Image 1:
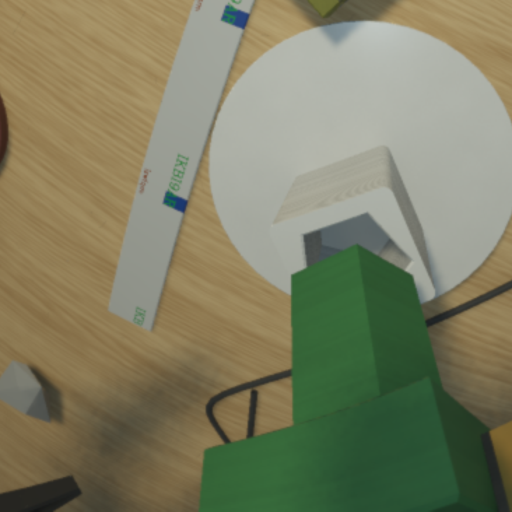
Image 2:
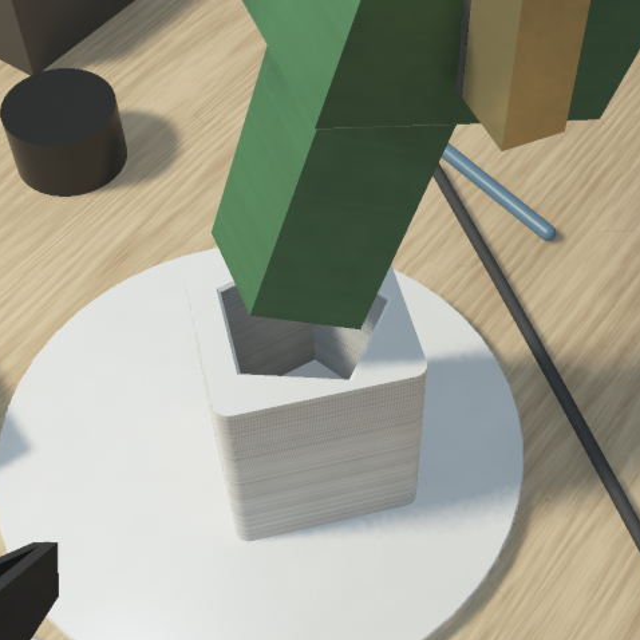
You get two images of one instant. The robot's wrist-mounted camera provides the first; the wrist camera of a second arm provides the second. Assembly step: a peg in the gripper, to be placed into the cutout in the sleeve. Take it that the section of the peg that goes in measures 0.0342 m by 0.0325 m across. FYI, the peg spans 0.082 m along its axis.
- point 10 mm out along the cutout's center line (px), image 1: (351, 280)
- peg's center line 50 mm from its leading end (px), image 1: (371, 436)
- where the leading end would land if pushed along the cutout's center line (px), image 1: (353, 265)
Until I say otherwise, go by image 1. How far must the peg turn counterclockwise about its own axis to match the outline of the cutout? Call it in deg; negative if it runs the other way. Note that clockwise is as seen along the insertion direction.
-9
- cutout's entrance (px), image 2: (301, 315)
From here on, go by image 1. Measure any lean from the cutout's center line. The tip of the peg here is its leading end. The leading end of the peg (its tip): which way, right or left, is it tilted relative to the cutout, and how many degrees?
Left, 9°
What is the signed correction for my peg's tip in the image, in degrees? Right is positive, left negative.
9°
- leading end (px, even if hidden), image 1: (351, 287)
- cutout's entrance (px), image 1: (353, 265)
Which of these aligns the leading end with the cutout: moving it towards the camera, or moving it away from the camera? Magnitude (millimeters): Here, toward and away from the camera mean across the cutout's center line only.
0 mm
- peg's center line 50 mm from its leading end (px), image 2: (381, 56)
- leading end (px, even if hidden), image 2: (298, 269)
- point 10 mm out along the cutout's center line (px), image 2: (299, 283)
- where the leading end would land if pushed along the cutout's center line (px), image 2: (301, 315)
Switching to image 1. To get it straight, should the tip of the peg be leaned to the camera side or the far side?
Lean it 16° to the far side.
